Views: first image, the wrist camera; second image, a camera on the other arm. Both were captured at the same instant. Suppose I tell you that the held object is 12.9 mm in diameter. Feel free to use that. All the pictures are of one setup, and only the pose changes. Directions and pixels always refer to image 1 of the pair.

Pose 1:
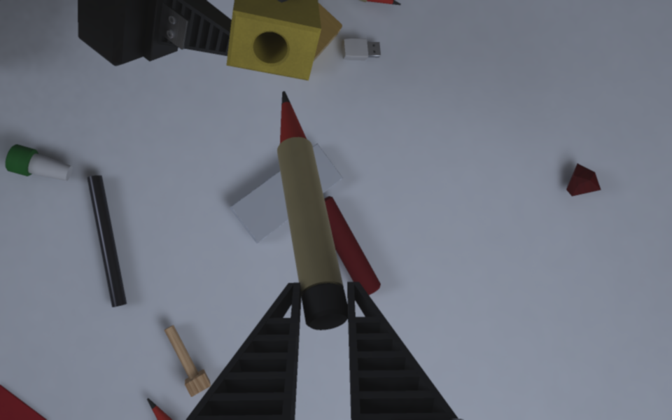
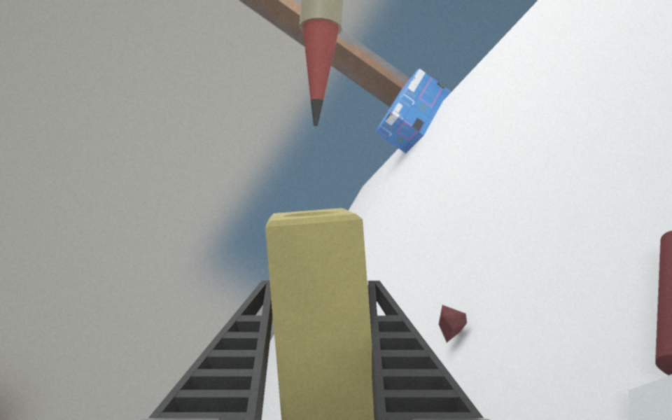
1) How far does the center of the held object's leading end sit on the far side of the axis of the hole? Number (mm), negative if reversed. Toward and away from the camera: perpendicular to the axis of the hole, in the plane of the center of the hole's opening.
4.6
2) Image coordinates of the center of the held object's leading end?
(283, 92)
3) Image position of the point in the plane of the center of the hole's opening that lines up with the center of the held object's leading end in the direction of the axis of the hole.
(283, 59)
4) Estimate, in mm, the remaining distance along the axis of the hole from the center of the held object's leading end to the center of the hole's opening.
25.7 mm

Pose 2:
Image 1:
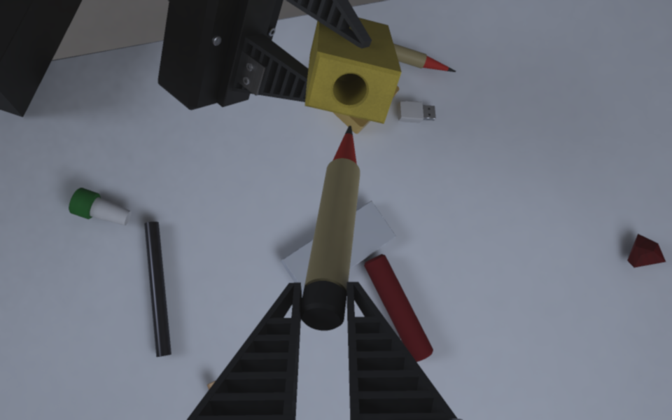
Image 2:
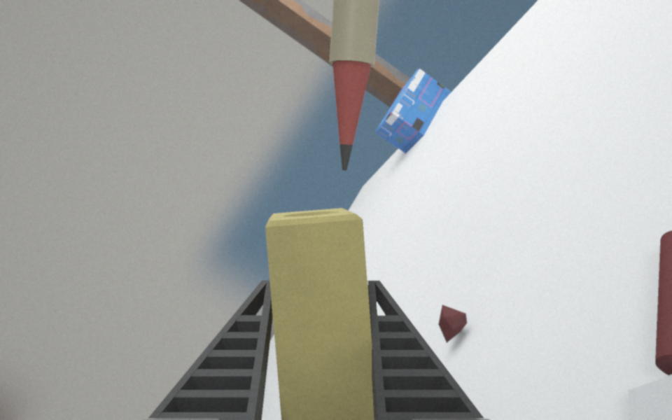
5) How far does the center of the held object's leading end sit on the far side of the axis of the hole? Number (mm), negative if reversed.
11.1
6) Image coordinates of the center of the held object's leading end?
(350, 126)
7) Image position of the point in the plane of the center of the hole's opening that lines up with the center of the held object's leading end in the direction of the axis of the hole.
(349, 114)
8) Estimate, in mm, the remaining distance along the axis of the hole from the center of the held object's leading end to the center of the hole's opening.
11.7 mm

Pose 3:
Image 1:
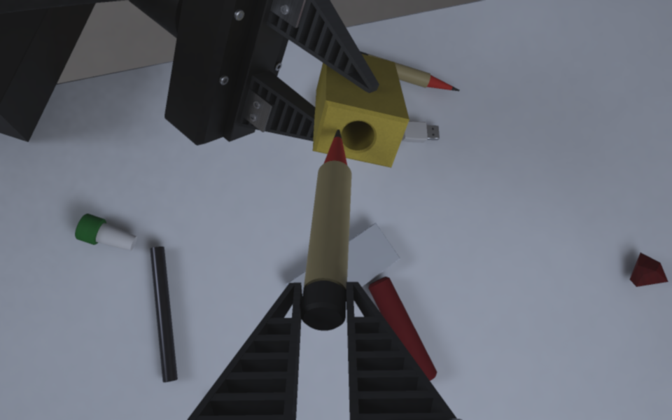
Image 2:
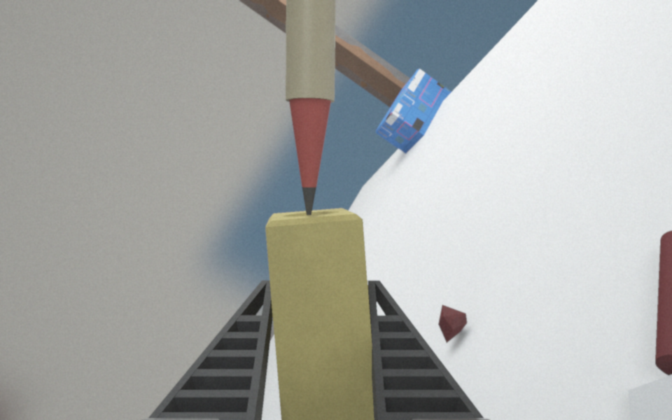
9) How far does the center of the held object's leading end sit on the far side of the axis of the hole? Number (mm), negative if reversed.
-3.7
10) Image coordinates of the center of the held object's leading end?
(338, 130)
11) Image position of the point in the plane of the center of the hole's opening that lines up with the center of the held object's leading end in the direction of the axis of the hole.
(338, 130)
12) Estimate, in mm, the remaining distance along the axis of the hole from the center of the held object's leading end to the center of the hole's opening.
0.2 mm

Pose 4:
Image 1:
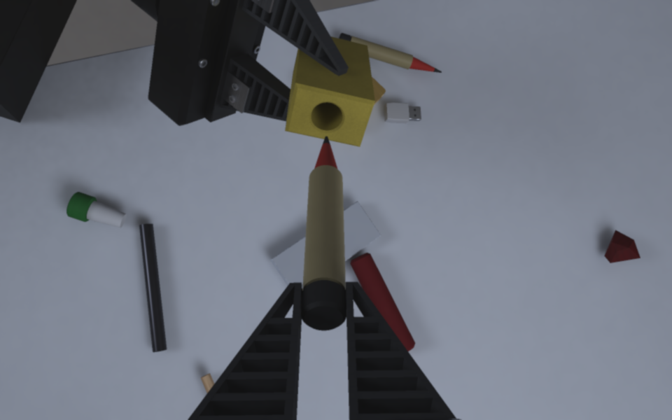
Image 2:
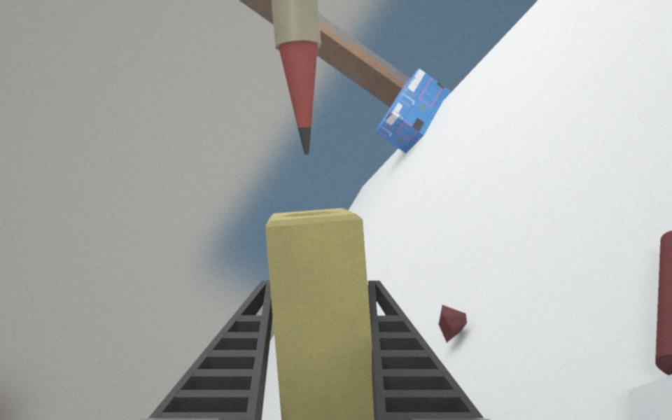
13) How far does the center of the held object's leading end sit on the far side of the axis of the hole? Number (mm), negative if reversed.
0.0
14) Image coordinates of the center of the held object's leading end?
(326, 137)
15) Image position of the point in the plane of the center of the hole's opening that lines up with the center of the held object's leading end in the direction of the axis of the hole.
(326, 117)
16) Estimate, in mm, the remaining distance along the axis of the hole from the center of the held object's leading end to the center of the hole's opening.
16.9 mm
